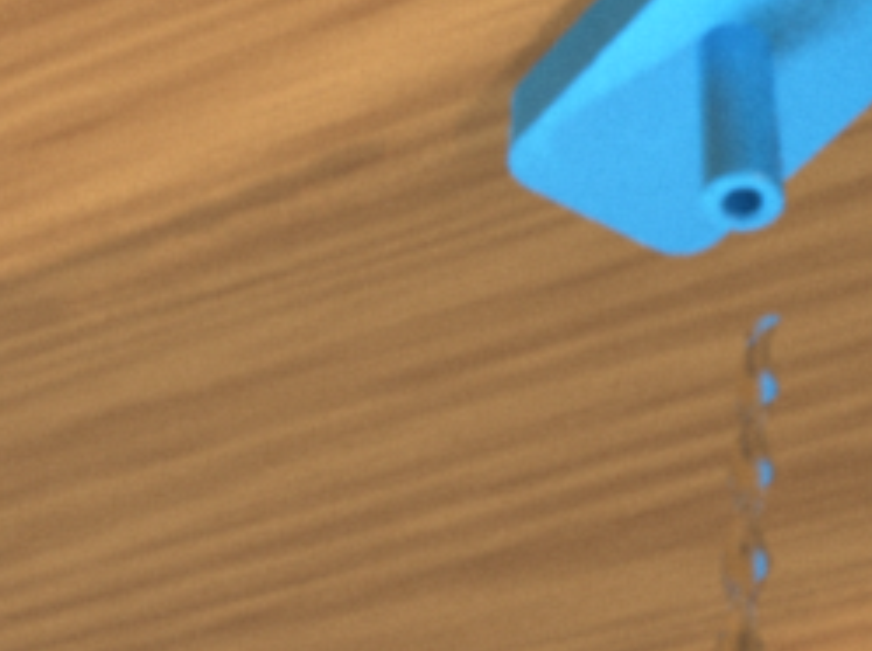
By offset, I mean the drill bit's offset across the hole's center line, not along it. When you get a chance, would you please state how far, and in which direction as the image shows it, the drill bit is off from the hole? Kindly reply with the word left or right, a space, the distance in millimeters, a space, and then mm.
right 0.9 mm
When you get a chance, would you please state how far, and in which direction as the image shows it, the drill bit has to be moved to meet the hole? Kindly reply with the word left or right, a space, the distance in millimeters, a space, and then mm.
left 0.9 mm
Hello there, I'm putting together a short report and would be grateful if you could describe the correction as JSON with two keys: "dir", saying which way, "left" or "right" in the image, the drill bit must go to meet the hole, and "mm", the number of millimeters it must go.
{"dir": "left", "mm": 0.9}
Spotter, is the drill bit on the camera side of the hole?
Yes
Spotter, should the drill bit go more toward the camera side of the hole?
No
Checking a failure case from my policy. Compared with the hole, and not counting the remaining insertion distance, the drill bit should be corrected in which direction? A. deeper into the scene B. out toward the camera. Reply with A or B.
A
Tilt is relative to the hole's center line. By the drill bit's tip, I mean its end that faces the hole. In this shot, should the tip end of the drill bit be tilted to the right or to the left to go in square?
It should be tilted to the left.
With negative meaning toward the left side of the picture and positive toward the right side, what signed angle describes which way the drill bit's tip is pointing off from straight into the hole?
+5°
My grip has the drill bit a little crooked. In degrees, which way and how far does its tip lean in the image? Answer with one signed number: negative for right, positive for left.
-5°
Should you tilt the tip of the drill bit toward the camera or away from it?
toward
